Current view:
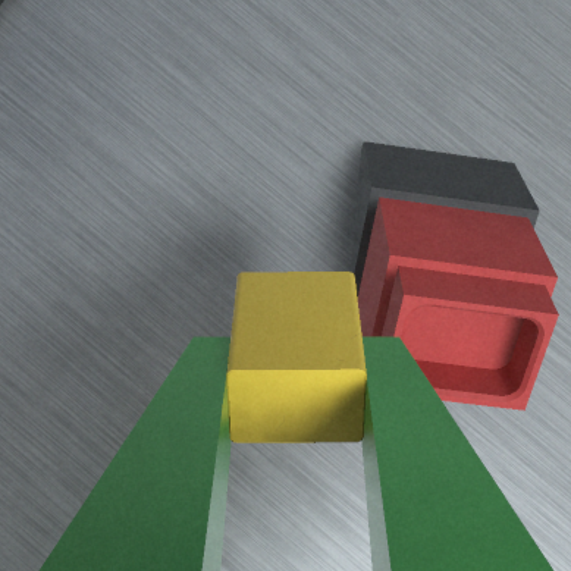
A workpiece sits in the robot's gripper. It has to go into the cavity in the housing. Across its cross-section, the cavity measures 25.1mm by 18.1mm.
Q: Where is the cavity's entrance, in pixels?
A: [466, 355]
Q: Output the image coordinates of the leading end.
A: [296, 305]
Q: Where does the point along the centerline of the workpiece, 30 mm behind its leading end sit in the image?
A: [296, 402]
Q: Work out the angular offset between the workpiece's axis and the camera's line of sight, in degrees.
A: 29.2°
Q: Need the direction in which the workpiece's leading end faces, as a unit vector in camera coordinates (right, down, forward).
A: [0.00, -0.55, 0.84]
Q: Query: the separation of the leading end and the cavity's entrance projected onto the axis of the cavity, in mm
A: 6 mm
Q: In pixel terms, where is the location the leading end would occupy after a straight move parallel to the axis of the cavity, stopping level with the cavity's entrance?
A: [295, 288]
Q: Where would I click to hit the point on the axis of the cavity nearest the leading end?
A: [471, 372]
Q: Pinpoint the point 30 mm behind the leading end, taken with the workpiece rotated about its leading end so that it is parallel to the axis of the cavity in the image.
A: [296, 404]
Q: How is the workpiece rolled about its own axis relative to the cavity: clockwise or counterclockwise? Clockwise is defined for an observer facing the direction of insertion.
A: counterclockwise
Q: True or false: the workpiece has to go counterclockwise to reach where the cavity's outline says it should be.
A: False.
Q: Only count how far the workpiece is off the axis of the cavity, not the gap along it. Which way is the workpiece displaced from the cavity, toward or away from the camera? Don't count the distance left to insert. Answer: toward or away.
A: toward
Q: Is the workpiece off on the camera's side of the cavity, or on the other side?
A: the camera's side
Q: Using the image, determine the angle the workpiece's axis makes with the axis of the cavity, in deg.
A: 0.7°
